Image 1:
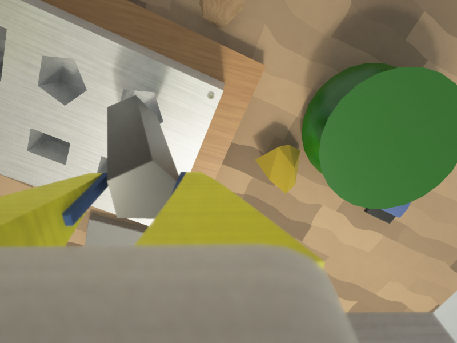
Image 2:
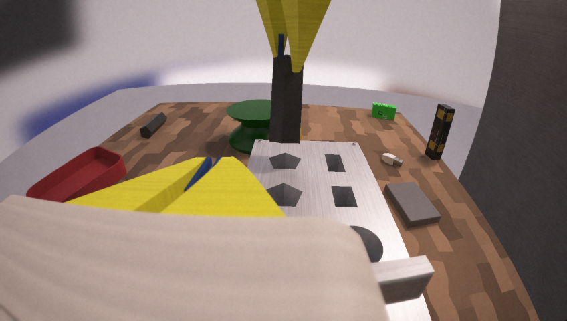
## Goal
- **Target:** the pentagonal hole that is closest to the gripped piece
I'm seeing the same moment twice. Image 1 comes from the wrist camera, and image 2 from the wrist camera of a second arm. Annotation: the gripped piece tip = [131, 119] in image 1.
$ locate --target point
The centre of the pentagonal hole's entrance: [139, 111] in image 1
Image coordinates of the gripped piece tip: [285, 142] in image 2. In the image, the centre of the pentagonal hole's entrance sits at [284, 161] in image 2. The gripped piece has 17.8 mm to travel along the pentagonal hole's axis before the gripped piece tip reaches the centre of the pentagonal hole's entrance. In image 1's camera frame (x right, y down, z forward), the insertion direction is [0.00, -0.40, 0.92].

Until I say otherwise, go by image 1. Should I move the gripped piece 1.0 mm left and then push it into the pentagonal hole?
Not yet. Swing the gripped piece's back end 19° left and 10° toward the top of the picture, pivoting on its tip. Twist it 24° clockwise, as seen from its back end. Then make that move, and push it straight in.
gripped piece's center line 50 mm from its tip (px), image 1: [140, 165]
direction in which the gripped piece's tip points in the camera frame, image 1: [-0.33, -0.52, 0.78]
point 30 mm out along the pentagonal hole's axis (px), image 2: [285, 129]
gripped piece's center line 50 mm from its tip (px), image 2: [288, 82]
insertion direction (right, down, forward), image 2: [-0.02, 0.86, 0.51]
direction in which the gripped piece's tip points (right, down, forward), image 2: [-0.05, 0.99, 0.16]
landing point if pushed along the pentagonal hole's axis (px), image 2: [284, 160]
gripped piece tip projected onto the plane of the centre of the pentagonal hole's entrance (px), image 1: [141, 112]
